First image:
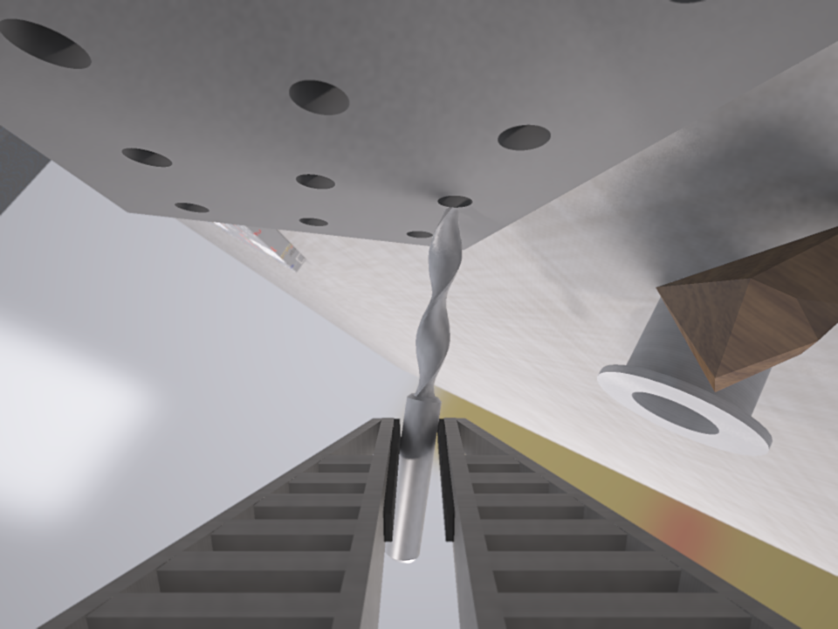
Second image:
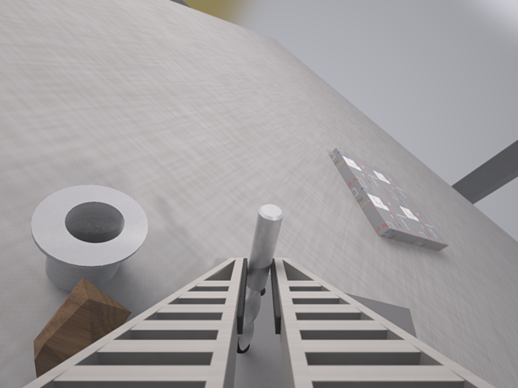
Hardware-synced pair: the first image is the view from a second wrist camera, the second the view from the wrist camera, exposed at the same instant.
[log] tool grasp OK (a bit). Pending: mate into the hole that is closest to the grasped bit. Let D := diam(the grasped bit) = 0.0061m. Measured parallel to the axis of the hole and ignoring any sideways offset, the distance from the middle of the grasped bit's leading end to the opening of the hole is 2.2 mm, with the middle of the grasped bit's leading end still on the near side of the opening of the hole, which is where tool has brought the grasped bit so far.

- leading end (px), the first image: [451, 213]
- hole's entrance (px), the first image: [455, 201]
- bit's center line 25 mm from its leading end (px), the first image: [431, 350]
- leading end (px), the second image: [242, 341]
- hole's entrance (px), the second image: [241, 344]
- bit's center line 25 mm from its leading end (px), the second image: [252, 299]
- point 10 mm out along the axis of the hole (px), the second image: [241, 329]
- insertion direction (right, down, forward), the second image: [-0.05, 0.85, 0.53]
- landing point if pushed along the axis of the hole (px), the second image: [242, 344]
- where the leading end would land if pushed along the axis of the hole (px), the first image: [452, 201]
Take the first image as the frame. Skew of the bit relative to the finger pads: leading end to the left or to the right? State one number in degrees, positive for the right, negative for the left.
9
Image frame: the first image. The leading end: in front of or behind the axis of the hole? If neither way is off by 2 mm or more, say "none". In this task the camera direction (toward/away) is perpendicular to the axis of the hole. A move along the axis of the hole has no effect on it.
none
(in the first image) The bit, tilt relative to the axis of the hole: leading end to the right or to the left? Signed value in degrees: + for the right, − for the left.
6
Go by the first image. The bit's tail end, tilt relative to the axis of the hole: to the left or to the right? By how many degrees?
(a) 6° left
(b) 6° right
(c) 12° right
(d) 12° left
a
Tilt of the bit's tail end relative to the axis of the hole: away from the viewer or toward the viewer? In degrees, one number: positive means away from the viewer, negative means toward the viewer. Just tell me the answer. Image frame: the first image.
-1
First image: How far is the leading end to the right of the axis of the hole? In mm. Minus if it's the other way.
-1
